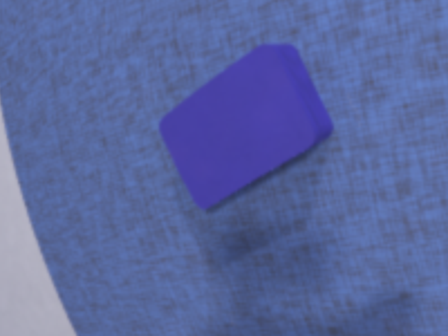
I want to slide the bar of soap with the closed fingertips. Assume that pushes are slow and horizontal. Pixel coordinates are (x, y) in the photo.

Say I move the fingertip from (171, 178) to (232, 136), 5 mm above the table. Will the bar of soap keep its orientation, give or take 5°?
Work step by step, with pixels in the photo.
In the photo, it goes mostly right.
The center of mass is at (241, 127). Projected to the push's height, it's at (247, 125).
The push's line passes through the center of mass.
Pushing right, through the center of mass, slides it with almost no turn.
Answer: Yes.
